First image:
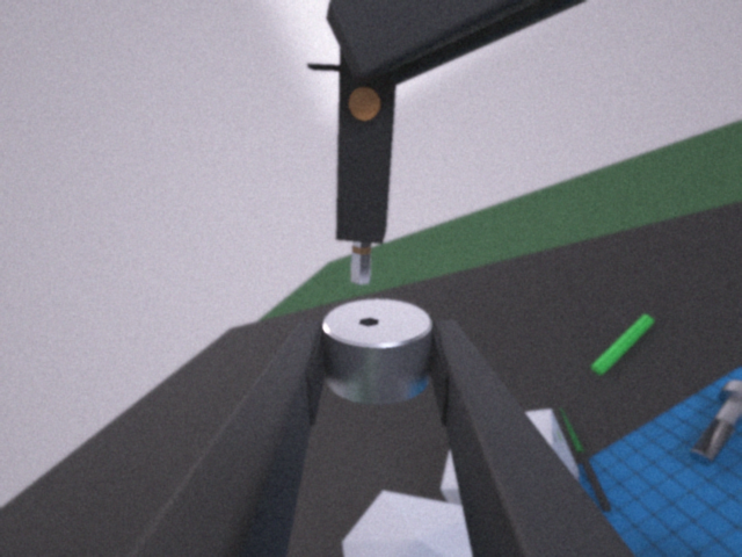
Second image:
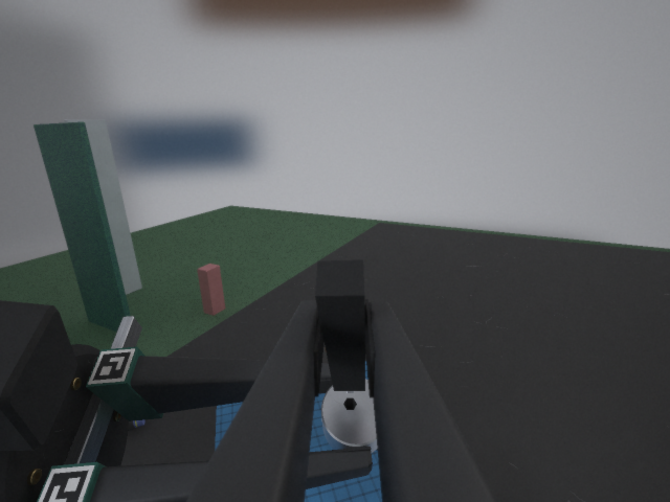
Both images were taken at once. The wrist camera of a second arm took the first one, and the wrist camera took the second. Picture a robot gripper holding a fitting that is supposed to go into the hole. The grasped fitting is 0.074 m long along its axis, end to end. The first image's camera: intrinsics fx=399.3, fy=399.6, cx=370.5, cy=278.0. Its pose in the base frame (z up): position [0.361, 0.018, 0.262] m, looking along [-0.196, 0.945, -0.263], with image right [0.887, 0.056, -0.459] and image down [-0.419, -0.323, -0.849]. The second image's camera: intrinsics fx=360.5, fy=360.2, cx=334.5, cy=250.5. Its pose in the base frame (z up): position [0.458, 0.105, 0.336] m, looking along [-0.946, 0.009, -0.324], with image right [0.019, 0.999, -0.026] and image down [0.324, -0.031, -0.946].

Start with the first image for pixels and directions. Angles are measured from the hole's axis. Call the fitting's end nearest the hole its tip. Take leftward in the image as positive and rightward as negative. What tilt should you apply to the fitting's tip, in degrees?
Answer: -3°
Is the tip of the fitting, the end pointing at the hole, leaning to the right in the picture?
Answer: No
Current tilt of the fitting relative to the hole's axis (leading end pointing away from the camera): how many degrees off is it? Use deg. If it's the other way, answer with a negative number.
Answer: +3
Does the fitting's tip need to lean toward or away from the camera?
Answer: It needs to lean toward the camera.
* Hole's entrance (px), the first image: (369, 321)
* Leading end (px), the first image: (360, 280)
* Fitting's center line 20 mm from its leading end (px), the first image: (364, 199)
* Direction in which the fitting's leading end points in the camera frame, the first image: [-0.05, 0.92, 0.38]
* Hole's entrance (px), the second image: (350, 404)
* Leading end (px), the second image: (350, 387)
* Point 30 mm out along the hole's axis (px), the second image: (351, 371)
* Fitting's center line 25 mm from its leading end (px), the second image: (348, 362)
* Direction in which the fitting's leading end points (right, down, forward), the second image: [0.07, 0.65, 0.76]
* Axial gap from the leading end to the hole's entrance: 11 mm
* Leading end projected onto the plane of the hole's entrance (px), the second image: (350, 399)
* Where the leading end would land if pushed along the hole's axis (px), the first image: (361, 321)
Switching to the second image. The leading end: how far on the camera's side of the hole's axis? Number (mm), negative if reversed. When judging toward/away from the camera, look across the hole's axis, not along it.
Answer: -2
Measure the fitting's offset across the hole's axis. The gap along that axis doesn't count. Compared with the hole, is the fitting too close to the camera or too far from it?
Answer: Too far
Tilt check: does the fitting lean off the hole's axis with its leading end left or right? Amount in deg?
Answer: 3° right
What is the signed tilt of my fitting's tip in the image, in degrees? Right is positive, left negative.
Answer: 3°
